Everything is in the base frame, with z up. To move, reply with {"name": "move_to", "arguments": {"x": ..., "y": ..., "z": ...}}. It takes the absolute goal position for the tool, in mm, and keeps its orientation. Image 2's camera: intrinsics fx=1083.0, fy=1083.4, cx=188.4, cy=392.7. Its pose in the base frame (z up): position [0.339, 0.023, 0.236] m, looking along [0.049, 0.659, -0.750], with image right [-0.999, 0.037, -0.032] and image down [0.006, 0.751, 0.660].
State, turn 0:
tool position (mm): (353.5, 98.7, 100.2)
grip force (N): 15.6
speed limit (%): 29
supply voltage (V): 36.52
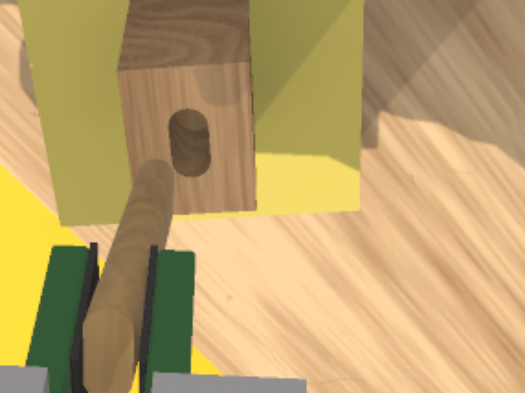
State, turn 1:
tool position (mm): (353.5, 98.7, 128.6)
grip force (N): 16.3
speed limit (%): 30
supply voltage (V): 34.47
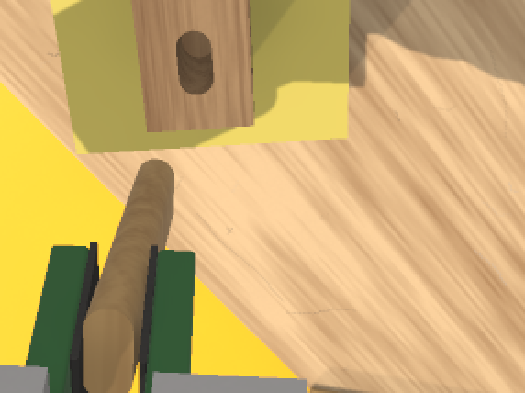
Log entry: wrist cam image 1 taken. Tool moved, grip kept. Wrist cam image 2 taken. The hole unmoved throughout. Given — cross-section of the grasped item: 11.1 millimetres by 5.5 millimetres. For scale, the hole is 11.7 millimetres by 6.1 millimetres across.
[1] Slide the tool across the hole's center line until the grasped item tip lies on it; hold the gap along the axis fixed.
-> {"name": "move_to", "arguments": {"x": 348.5, "y": 94.8, "z": 128.6}}

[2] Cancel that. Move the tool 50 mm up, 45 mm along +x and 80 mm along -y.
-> {"name": "move_to", "arguments": {"x": 398.5, "y": 18.7, "z": 178.6}}
